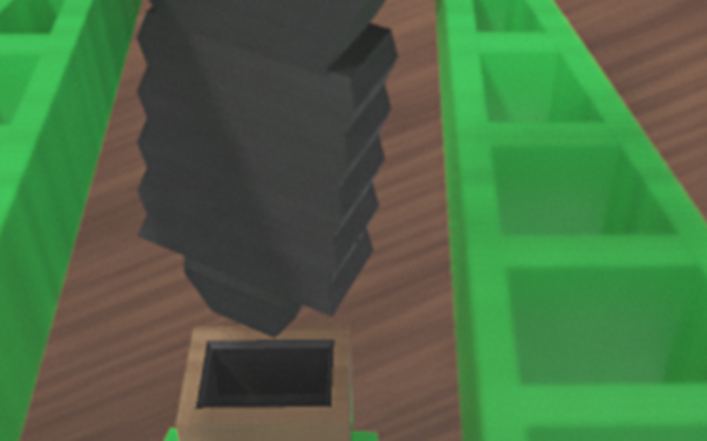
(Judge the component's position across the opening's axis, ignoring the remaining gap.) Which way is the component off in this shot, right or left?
It's off to the left.
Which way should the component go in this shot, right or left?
It should go right.
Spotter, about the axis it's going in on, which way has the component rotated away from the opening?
Clockwise
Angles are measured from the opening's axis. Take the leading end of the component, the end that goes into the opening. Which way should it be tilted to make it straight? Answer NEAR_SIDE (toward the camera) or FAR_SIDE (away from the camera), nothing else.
FAR_SIDE
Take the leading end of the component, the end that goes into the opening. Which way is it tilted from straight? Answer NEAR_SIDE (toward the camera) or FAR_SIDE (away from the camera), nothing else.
NEAR_SIDE
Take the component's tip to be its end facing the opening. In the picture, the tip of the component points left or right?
left
